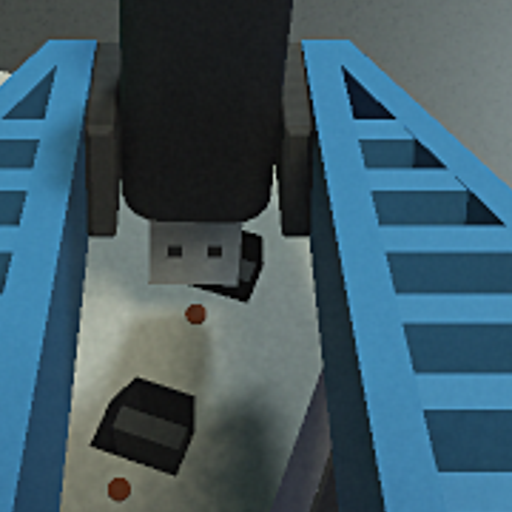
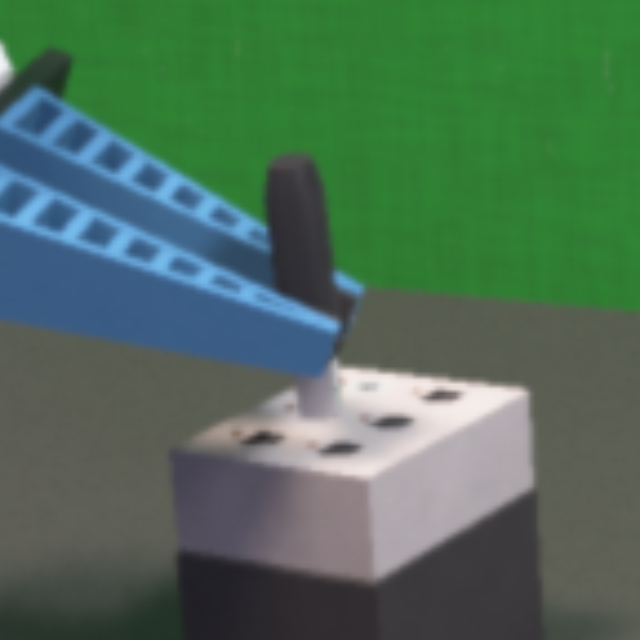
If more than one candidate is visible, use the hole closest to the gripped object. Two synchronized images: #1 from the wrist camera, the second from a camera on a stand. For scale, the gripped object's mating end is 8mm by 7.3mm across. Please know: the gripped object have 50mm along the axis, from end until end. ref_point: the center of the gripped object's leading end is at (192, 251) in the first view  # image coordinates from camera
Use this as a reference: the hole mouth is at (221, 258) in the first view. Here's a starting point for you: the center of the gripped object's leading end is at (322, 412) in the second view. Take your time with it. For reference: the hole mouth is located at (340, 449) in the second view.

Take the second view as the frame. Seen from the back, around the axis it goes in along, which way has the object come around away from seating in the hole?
Counterclockwise
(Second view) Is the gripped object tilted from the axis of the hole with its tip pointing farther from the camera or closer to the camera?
farther
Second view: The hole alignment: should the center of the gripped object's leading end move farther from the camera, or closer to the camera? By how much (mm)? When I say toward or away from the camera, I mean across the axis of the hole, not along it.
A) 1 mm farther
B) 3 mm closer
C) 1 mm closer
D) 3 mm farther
B
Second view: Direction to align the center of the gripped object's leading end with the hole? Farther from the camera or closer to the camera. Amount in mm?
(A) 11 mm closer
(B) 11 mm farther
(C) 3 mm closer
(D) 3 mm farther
C
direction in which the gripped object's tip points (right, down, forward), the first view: [-0.03, 0.71, 0.71]
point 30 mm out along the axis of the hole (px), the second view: (329, 298)
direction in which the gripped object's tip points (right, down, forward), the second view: [0.09, 0.87, 0.48]
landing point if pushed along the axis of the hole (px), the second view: (325, 445)
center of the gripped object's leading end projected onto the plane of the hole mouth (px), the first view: (197, 291)
